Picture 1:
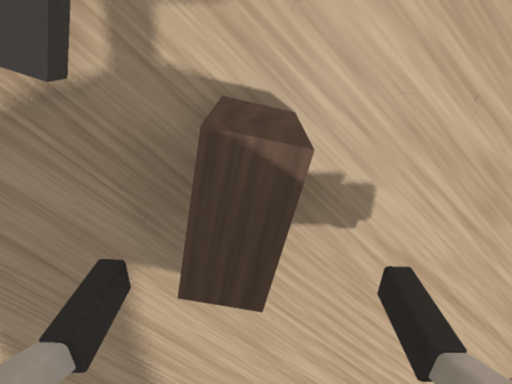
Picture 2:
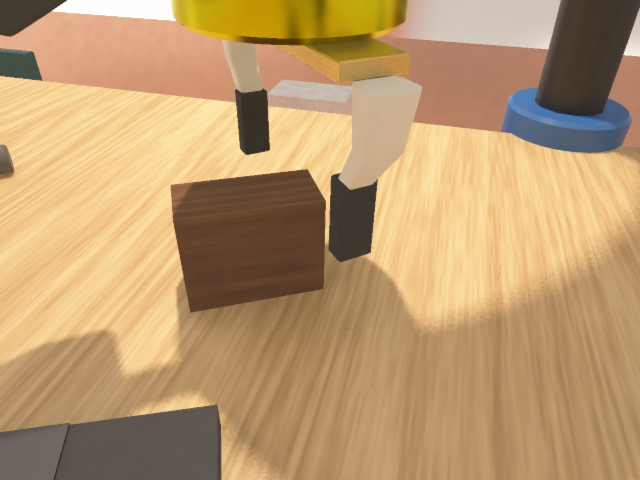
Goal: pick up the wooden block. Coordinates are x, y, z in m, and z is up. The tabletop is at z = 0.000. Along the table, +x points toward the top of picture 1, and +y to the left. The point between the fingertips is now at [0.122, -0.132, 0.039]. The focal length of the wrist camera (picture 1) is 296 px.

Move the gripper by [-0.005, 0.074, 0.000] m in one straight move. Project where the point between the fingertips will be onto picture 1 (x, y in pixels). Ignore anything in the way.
[54, 285]

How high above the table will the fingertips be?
0.039 m

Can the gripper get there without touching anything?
No.

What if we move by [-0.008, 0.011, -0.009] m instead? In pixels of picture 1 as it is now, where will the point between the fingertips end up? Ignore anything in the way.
[226, 276]

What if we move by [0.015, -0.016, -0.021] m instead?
[296, 211]

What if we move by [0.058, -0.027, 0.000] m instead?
[352, 114]

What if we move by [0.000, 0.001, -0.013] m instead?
[251, 254]
